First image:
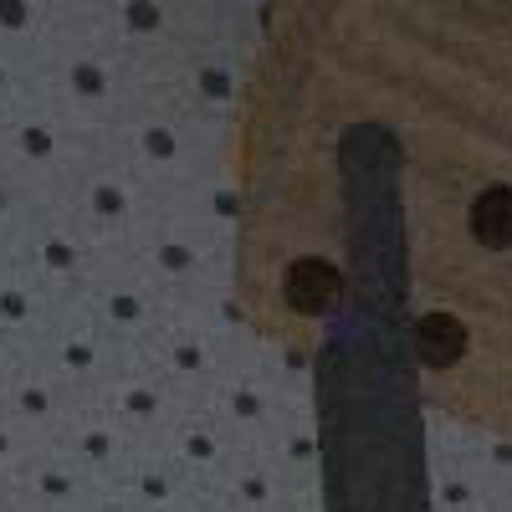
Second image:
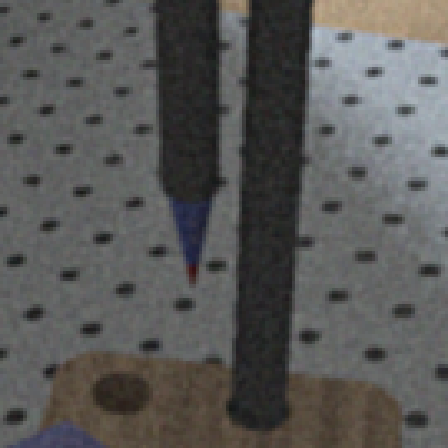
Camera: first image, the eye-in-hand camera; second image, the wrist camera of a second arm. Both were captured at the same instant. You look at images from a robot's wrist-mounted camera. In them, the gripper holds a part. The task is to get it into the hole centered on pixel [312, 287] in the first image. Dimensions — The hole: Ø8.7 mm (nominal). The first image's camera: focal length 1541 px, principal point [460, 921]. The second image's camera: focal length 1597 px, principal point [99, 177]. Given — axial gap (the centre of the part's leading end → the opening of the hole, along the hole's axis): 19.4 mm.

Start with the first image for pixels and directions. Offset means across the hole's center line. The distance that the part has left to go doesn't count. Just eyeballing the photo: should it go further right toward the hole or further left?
It should go further left.
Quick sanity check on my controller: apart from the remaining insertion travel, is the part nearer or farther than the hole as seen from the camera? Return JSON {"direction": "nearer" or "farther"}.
{"direction": "nearer"}
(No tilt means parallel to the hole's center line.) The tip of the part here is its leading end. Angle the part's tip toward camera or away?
away
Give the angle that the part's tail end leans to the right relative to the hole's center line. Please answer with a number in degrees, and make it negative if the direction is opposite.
3
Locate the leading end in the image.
[335, 292]
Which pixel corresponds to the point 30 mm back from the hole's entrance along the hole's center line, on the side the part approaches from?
[313, 404]
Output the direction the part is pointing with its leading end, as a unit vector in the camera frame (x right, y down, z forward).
[-0.11, -0.78, 0.62]
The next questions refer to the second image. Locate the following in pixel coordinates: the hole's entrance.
[121, 393]
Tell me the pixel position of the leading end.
[192, 284]
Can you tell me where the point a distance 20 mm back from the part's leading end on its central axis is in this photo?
[190, 161]
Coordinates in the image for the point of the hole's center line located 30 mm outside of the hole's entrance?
[120, 215]
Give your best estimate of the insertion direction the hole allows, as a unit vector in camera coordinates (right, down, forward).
[0.01, 0.82, 0.57]
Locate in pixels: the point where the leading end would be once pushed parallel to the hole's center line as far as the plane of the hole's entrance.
[190, 396]
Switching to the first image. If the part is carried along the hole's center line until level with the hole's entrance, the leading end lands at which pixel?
[333, 221]
